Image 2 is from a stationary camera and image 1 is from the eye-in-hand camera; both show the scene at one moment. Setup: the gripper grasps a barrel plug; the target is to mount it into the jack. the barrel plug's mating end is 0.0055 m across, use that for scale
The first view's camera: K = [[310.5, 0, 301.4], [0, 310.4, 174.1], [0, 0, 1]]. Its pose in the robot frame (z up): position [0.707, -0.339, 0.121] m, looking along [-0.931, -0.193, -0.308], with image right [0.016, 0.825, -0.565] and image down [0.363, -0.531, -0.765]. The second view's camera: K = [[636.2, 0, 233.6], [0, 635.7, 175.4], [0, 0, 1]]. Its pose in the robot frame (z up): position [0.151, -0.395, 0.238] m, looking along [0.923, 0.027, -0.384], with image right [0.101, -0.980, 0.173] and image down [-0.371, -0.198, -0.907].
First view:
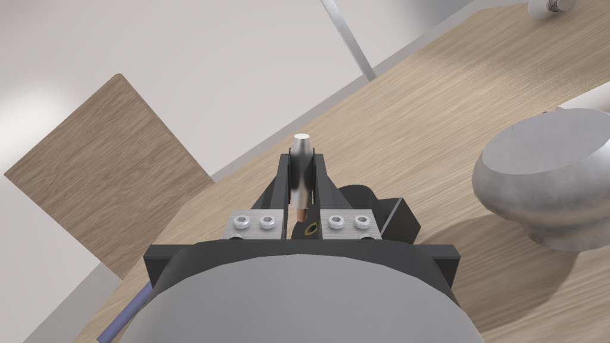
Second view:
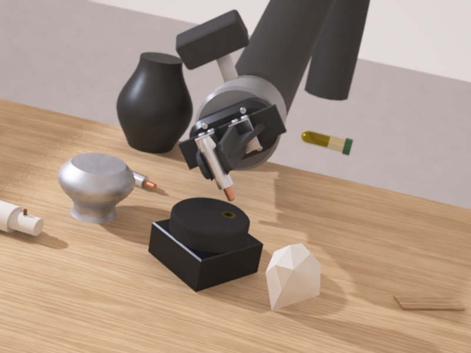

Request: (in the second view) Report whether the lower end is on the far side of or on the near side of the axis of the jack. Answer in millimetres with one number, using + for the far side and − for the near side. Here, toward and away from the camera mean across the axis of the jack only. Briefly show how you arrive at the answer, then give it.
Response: The second view: lower end at (232,200), jack at (228,214)
The first view: lower end at (301,220), jack at (312,228)
Let g be the gap along the axis, d the offset away from the second view's camera, and s the offset to the right in the second view
s ≈ 0.5 mm
In the second view it looks 10.7 mm out along the axis: 0.9 g + 0.44 d = 10.7
In the first view it looks 7.0 mm out along the axis: 0.89 g - 0.44 d + 0.12 s = 7.0
Solving: g = 9.9 mm, d = 4.2 mm
Answer: 4.2
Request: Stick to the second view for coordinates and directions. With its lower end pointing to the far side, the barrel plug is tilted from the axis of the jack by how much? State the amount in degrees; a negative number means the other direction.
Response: -8
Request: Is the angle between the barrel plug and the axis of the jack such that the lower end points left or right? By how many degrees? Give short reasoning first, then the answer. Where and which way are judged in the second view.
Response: Lower end at (232,200)
30 mm back along its center line: (214,161)
If it were straight, that would be at (239,161)
The difference has a component of 24.2 px left
At about 1.45 px/mm, that's 24.2 / 1.45 = 16.7 mm
Its rear end leans asin(16.7 / 30) = 34° that way, so its lower end points right
Answer: 34° right
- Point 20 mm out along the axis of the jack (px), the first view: (291,202)
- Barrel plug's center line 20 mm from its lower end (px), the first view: (301,188)
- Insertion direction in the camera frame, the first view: [0.56, 0.77, 0.31]
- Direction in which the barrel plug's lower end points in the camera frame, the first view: [0.00, 0.89, 0.45]
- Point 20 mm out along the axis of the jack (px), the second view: (233,189)
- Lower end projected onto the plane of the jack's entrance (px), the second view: (229,212)
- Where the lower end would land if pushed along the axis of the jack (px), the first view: (311,233)
